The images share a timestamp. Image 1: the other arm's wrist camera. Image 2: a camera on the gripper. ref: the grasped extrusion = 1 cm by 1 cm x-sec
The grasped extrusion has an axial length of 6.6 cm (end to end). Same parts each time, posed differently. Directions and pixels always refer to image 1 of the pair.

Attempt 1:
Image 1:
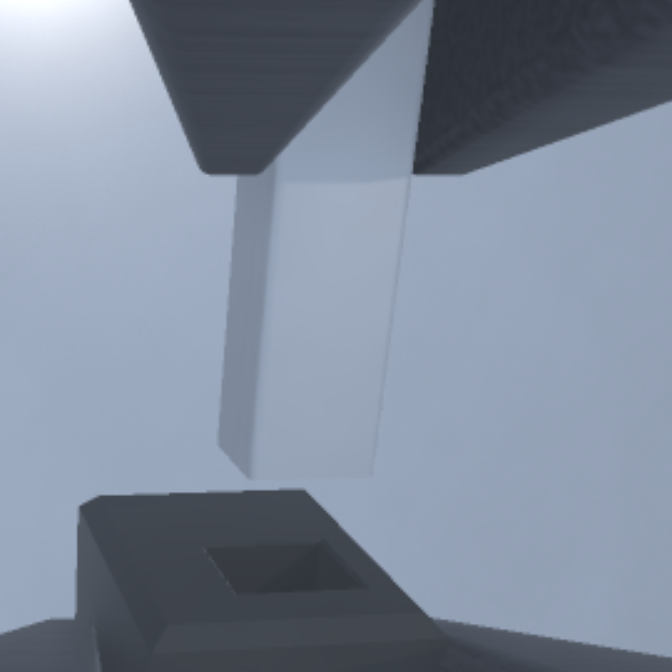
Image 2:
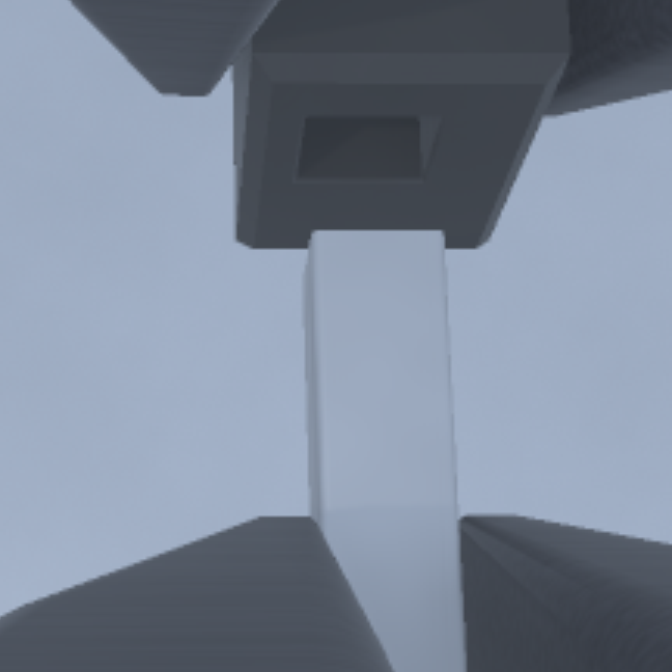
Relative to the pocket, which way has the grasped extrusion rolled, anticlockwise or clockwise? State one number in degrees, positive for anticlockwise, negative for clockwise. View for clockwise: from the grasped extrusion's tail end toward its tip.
0
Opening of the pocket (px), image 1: [281, 564]
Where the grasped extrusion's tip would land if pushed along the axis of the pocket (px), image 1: [281, 565]

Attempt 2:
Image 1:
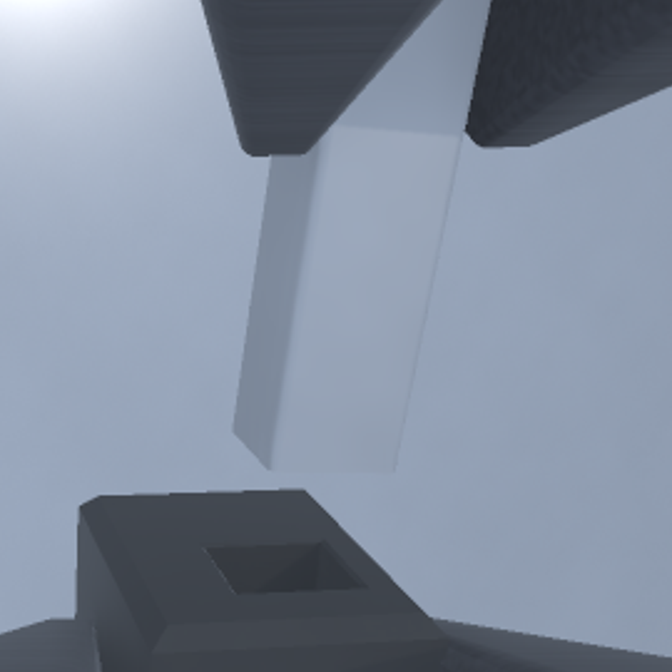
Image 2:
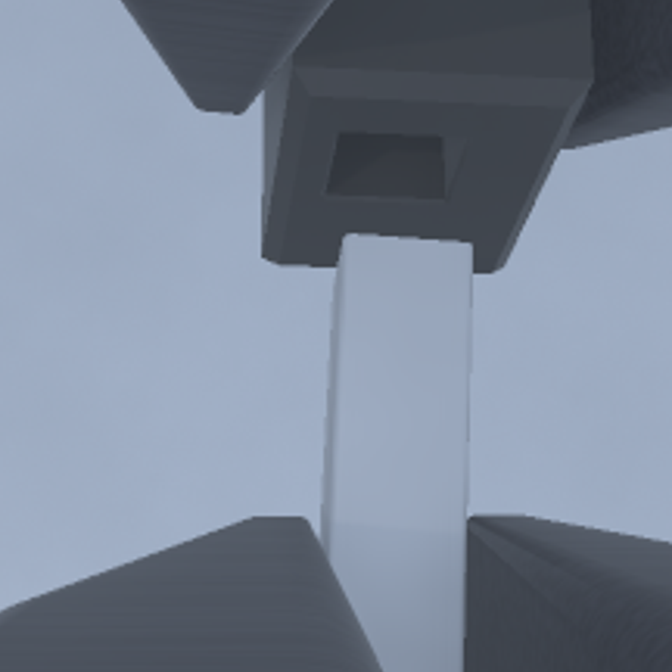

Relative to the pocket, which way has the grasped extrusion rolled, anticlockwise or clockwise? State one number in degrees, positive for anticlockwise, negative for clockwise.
1
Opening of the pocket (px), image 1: [281, 564]
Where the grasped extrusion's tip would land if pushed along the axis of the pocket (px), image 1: [297, 581]

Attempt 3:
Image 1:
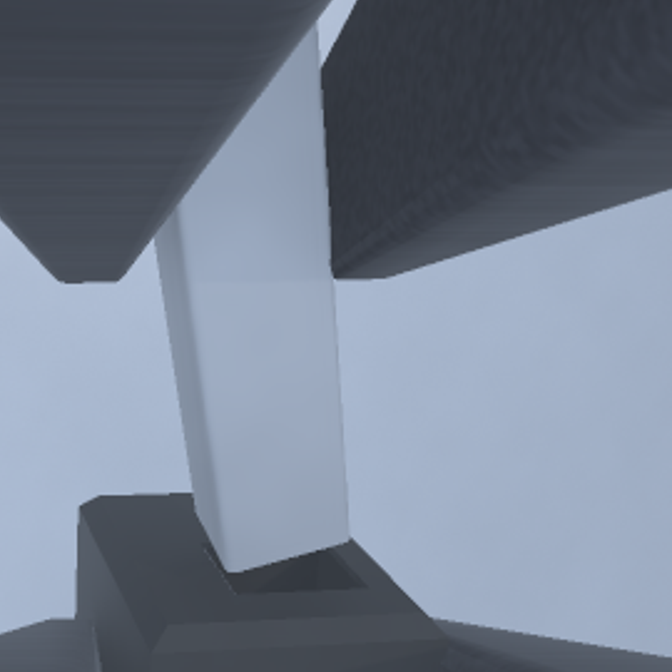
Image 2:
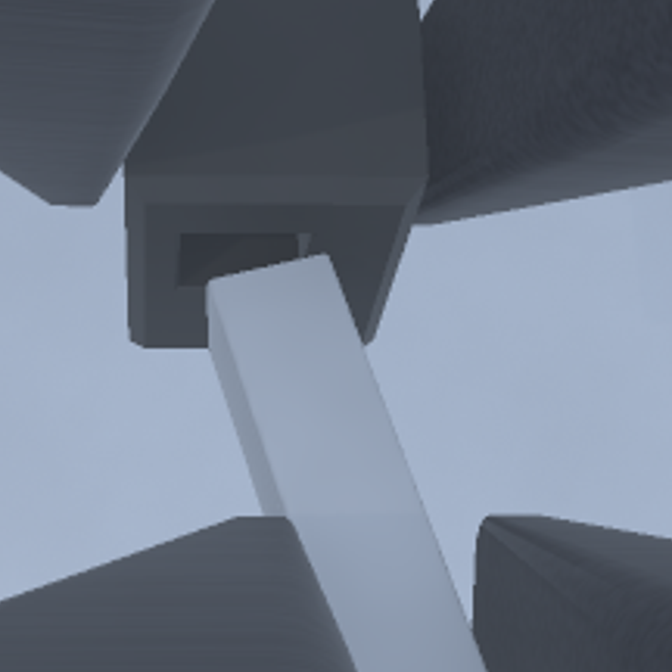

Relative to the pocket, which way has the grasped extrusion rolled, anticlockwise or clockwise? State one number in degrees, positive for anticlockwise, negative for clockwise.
1
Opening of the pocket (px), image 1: [281, 564]
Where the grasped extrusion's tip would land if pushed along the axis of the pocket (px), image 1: [265, 573]

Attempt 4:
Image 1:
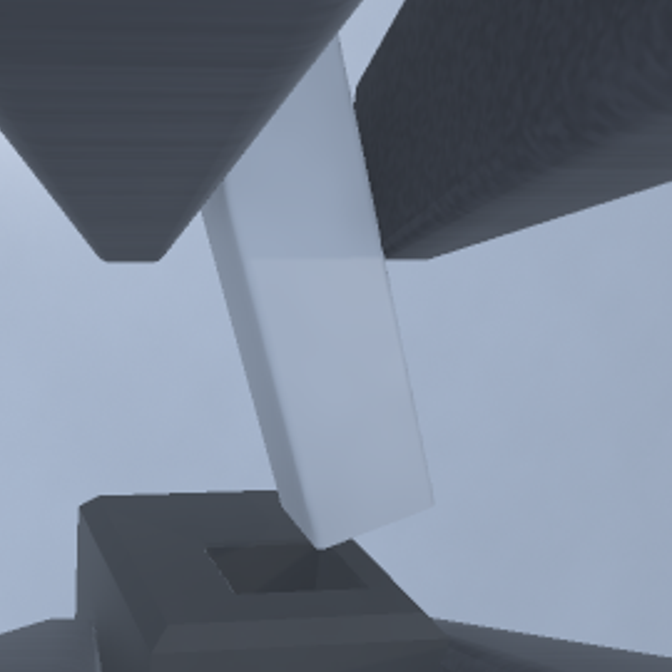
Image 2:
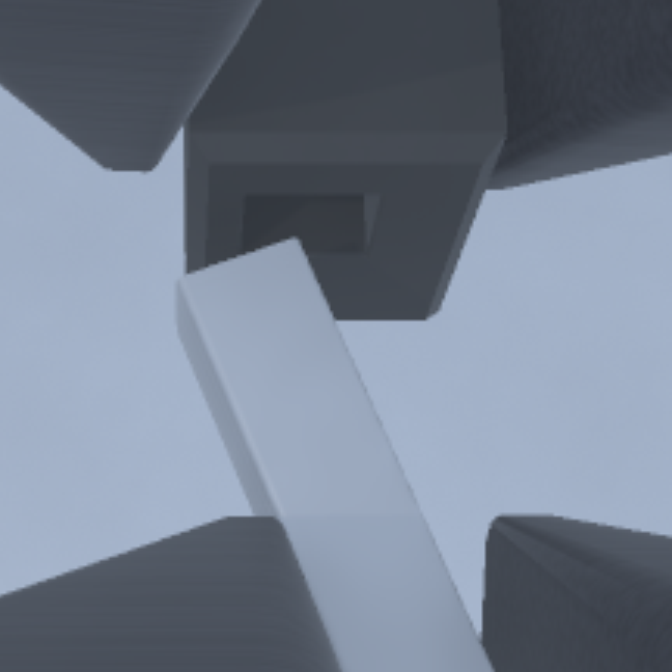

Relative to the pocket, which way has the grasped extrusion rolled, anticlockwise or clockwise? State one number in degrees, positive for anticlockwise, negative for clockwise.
0
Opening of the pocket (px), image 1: [281, 564]
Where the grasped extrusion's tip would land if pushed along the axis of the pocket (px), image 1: [348, 561]
